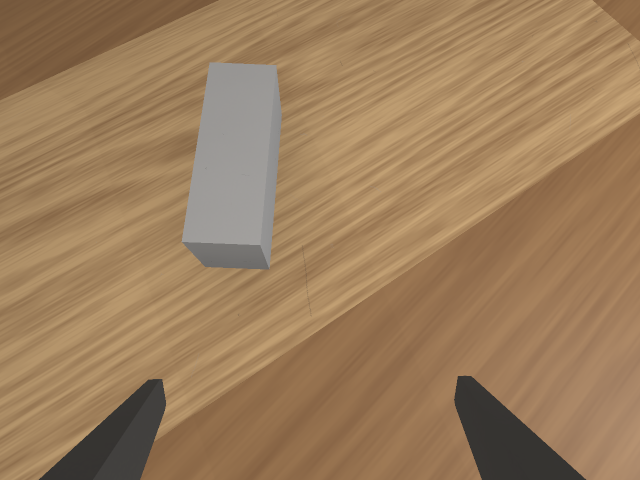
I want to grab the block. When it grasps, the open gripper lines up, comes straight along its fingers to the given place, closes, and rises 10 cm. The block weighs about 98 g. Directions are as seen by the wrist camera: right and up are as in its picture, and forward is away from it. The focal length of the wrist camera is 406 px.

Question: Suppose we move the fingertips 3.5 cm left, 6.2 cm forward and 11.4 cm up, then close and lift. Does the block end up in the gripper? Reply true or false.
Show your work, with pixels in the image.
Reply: Open fingertips: [137, 65] and [324, 66]
Their height above the table: 5.4 cm
Way in: clear.
Between the pads: nothing. They close 1.6 cm short of it.
Answer: false

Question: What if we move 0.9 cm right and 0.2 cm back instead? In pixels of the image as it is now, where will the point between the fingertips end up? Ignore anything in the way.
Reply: [343, 391]

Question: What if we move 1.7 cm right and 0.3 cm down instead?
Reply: [374, 400]

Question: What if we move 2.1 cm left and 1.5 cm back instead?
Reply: [221, 412]

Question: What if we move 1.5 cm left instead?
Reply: [254, 389]

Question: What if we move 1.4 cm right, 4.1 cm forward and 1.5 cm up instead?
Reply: [351, 307]

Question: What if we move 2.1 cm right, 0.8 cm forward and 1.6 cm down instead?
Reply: [384, 434]

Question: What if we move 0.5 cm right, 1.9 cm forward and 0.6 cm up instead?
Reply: [328, 350]
